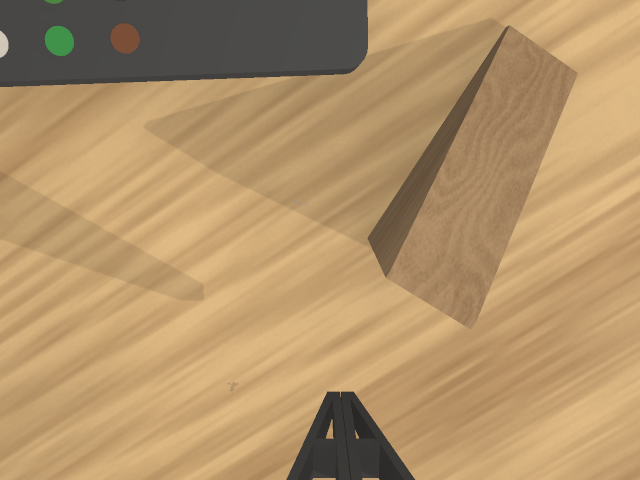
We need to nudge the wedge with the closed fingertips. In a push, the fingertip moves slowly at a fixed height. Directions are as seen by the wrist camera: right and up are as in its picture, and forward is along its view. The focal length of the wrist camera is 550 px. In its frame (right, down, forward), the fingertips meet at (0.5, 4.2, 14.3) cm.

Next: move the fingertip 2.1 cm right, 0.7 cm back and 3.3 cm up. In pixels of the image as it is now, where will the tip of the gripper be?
(424, 276)

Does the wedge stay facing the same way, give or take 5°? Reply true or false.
true

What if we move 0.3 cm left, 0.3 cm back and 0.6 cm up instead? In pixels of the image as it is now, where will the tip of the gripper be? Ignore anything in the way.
(327, 378)

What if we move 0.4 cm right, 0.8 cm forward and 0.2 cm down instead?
(352, 399)
